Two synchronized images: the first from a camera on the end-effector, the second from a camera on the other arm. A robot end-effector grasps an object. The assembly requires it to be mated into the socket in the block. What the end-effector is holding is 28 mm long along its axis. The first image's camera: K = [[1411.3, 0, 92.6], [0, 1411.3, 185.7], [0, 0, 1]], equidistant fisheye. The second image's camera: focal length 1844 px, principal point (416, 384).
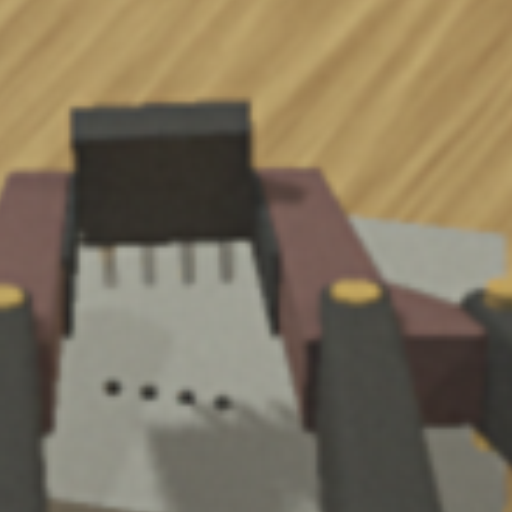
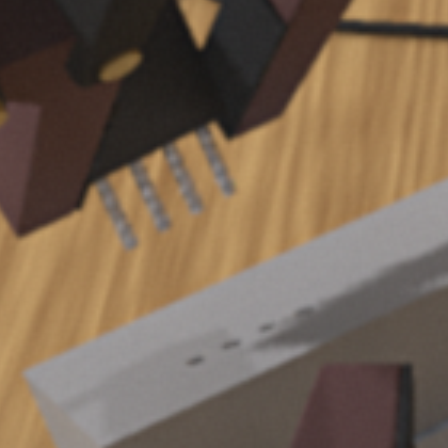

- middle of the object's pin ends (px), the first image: (168, 280)
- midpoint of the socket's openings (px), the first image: (168, 394)
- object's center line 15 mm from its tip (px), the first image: (165, 199)
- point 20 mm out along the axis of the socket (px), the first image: (170, 298)
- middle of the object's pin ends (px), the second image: (182, 220)
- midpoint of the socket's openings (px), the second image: (251, 334)
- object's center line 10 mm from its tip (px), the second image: (149, 148)
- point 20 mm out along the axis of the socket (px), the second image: (191, 188)
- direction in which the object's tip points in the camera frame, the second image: [0.38, 0.88, 0.30]
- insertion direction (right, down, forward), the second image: [0.35, 0.89, 0.28]
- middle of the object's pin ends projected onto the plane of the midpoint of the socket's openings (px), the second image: (228, 331)
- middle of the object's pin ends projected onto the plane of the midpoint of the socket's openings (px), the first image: (167, 355)
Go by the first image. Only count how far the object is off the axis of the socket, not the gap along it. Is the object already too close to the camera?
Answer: No
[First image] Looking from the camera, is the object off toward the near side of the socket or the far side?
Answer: Far side
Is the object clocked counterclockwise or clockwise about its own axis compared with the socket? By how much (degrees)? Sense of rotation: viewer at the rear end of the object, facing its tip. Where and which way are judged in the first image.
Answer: 10.9° counterclockwise
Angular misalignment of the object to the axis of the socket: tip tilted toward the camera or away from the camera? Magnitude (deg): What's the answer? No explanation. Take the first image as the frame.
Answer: 0.2° toward
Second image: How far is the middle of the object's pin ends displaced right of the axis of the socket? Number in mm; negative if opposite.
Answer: -3
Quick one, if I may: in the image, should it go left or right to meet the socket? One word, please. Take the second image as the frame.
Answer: right
